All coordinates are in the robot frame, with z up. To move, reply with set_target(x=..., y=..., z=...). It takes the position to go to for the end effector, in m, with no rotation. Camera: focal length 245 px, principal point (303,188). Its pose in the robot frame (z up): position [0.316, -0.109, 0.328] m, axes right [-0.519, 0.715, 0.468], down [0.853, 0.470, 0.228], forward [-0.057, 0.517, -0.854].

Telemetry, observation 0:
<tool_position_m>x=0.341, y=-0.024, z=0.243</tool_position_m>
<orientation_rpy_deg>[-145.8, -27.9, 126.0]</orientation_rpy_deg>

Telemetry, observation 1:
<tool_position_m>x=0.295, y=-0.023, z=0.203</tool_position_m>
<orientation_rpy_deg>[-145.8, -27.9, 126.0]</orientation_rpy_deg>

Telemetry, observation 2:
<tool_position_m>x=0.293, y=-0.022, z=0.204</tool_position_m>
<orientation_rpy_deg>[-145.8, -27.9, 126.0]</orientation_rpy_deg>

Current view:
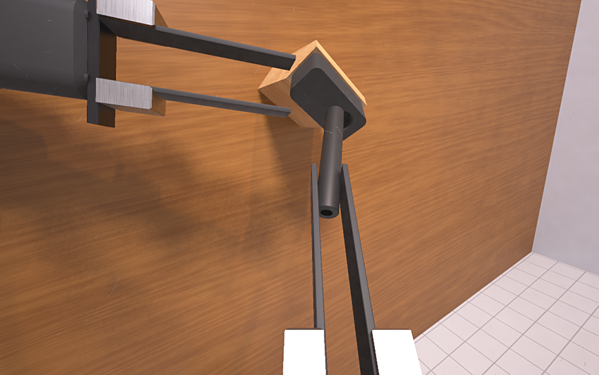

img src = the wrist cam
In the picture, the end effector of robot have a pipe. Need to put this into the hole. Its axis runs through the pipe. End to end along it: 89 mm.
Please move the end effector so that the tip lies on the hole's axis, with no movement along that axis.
set_target(x=0.297, y=-0.006, z=0.201)
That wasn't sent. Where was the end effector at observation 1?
x=0.295, y=-0.023, z=0.203
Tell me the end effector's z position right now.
0.204 m
